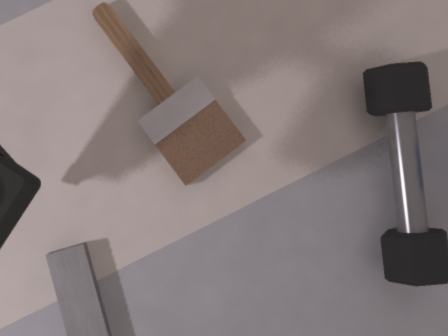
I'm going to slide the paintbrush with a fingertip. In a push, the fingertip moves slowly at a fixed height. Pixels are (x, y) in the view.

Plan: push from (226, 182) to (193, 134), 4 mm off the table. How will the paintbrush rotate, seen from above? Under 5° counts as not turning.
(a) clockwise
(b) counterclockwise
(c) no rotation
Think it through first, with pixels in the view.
In the view, it goes mostly up.
The center of mass is at (171, 105).
The push's line passes through the center of mass.
Pushing up, through the center of mass, slides it with almost no turn.
Answer: c
